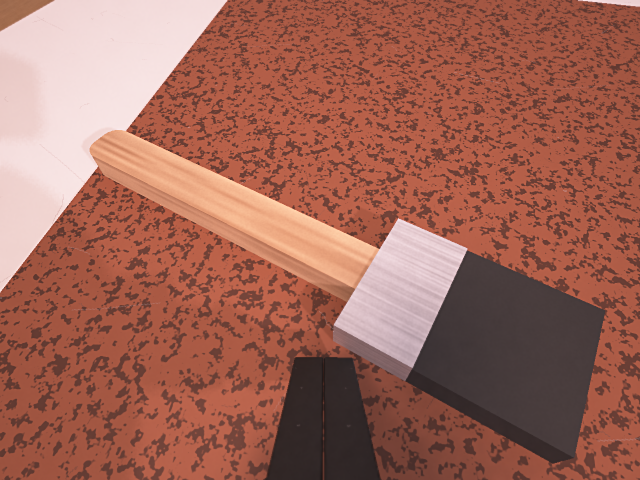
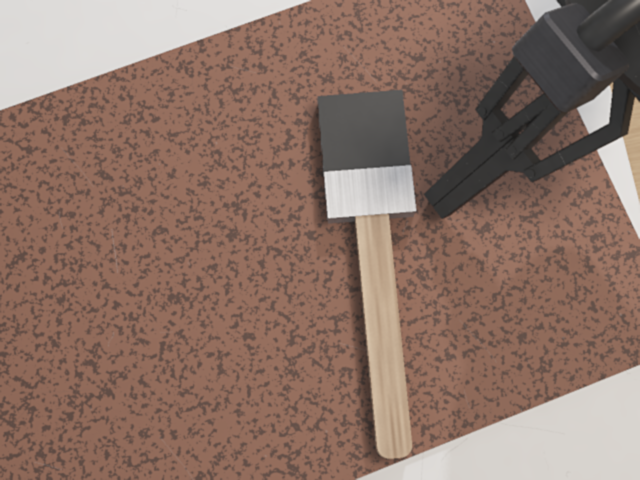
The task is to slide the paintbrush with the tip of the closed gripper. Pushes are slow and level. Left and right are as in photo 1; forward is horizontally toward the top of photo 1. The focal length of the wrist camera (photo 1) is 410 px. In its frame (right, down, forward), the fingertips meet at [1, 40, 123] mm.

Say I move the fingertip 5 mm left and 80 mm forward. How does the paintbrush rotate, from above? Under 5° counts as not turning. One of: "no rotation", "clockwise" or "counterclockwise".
clockwise

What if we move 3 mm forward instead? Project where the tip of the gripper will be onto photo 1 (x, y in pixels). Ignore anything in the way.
[323, 365]
